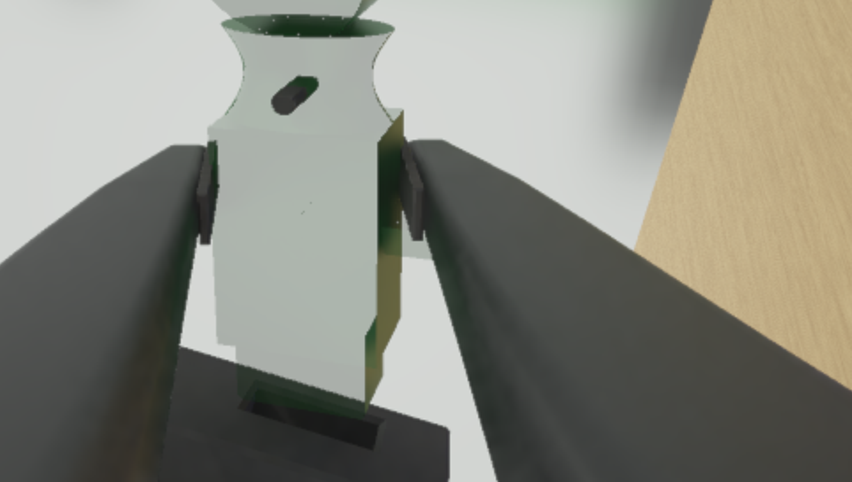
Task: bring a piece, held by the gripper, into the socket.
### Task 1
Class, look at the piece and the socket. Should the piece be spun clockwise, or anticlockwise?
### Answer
anticlockwise
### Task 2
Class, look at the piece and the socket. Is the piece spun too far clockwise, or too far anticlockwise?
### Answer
clockwise
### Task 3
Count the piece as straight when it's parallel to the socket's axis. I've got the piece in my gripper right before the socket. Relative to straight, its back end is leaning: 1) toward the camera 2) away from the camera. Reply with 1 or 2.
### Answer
1
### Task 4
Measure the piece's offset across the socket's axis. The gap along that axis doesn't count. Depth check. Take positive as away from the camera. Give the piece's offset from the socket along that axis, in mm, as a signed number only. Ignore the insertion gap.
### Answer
-1.6
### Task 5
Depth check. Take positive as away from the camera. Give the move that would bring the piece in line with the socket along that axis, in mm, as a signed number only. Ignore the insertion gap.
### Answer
+1.6
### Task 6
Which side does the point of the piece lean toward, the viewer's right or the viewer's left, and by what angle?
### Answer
The viewer's right, 14°
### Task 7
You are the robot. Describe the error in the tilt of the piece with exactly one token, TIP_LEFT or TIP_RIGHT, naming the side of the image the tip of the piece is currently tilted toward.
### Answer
TIP_RIGHT
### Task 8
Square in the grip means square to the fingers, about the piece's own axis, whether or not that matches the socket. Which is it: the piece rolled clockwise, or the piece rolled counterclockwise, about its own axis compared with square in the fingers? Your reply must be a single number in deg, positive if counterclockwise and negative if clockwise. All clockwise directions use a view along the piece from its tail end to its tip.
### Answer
-19
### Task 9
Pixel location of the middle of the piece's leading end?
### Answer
(311, 389)
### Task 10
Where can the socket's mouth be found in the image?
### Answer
(314, 414)
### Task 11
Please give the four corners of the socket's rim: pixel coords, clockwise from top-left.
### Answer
(259, 382), (380, 419), (374, 448), (244, 408)
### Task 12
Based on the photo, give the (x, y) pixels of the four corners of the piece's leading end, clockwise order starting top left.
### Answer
(266, 362), (380, 380), (361, 419), (241, 399)
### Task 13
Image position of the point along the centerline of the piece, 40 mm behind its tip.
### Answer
(307, 75)
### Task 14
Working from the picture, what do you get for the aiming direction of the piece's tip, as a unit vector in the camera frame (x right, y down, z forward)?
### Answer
[0.02, 0.94, 0.35]
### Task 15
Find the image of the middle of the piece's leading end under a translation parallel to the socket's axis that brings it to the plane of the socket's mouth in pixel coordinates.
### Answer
(304, 416)
